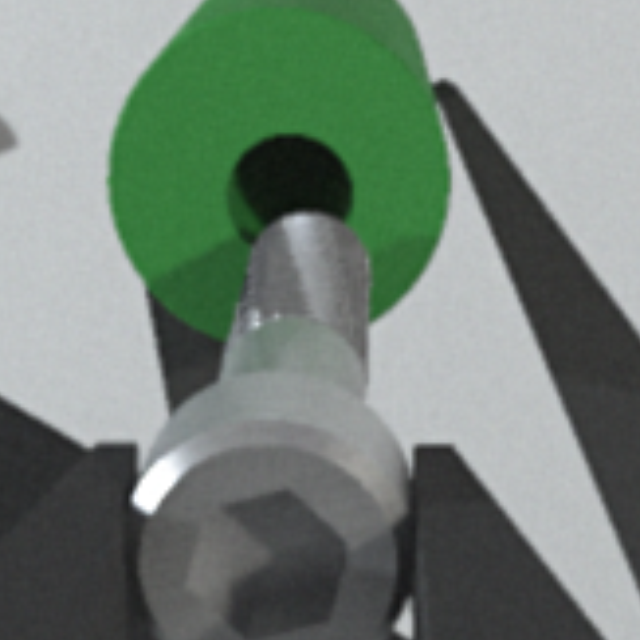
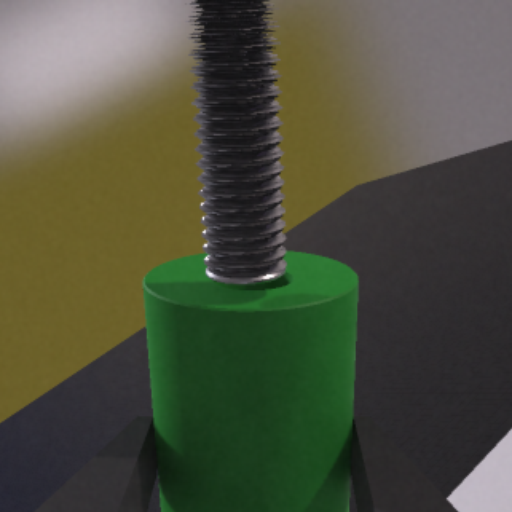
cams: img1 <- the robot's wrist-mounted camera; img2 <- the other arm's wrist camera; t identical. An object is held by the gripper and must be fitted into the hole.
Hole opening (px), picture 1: [290, 197]
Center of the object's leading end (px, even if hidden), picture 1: [309, 270]
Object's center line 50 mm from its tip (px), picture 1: [292, 393]
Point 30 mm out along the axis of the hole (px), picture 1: [281, 244]
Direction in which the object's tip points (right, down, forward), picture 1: [0.02, -0.36, 0.93]
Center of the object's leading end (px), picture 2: [245, 273]
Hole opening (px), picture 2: [253, 278]
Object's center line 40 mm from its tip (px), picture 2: [233, 42]
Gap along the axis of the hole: 4 mm
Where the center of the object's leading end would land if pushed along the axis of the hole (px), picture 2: [246, 291]
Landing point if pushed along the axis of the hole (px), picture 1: [310, 264]

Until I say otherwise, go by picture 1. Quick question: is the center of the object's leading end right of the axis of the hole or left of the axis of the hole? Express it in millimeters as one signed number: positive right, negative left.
+3

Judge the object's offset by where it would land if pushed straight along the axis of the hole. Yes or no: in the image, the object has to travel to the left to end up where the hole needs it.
Yes

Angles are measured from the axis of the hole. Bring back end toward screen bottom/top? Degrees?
Toward screen top, 2°

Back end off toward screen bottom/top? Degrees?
Toward screen bottom, 2°

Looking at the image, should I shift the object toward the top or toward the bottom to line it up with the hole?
Shift it toward the top of the image.

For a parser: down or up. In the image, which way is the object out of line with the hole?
down

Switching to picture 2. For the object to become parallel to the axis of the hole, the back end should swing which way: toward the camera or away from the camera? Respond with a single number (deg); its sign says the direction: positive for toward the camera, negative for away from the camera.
-2
